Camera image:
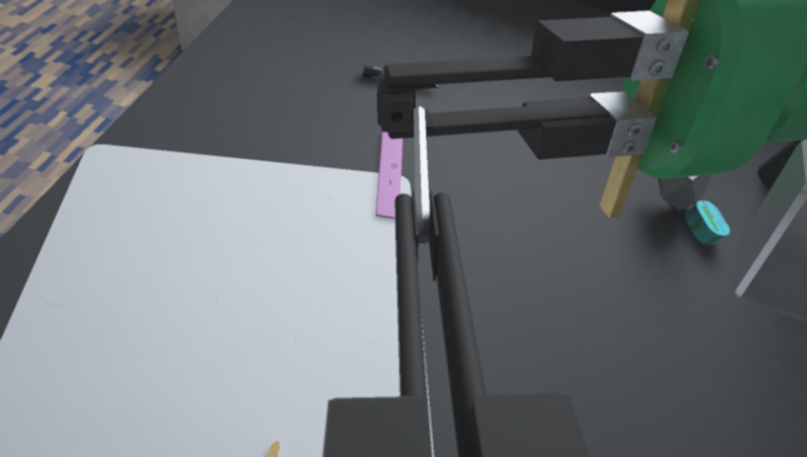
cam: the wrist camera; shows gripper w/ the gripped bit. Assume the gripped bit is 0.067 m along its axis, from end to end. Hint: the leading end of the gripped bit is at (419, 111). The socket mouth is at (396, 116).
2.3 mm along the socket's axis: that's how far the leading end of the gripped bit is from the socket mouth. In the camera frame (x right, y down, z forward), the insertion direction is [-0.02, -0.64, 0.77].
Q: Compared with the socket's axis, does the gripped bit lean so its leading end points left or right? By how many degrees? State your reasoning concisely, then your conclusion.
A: Leading end at (419, 111)
50 mm back along its center line: (421, 196)
If it were straight, that would be at (429, 190)
The difference has a component of 8.1 px left
At about 3.59 px/mm, that's 8.1 / 3.59 = 2.3 mm
Its rear end leans asin(2.3 / 50) = 3° that way, so its leading end points right
Final answer: right, 3°
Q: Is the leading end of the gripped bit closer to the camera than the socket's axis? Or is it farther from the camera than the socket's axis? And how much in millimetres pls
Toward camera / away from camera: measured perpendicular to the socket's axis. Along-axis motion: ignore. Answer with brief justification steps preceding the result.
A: Leading end at (419, 111), socket at (396, 116)
Gap along the axis ≈ 2.3 mm
Pushed straight in, it lands at (418, 108)
Its miss has a component of 6.1 px closer to the camera
Scale that way ≈ 2.55 px/mm
Offset = 6.1 / 2.55 = 2.4 mm
Final answer: closer, 2.4 mm
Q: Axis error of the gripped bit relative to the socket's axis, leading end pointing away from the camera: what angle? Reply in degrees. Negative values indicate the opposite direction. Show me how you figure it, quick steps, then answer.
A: If it were straight, the gripped bit would be seen about 26° from end-on
It's seen about 28° from end-on
Its rear end leans 28 - 26 = 2° farther from the camera, so its leading end points closer to the camera
Final answer: -2
